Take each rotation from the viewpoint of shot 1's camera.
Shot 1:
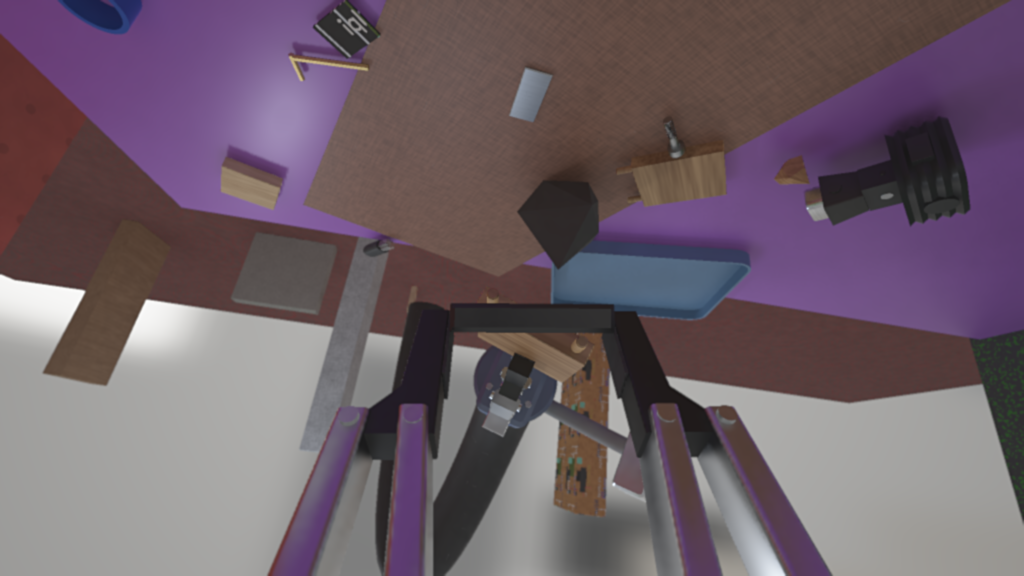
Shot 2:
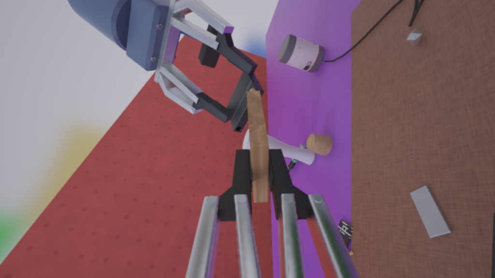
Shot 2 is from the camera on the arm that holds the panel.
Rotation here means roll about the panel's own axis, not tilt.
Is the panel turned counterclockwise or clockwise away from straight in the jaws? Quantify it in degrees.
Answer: 4 deg clockwise

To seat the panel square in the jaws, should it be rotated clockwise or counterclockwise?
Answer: Counterclockwise
